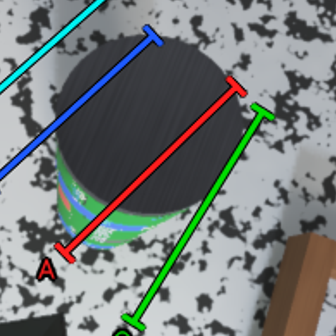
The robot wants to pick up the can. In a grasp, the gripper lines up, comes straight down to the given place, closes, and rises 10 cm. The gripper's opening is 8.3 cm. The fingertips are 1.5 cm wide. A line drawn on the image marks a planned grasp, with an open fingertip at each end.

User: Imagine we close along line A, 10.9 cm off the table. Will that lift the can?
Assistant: Yes.
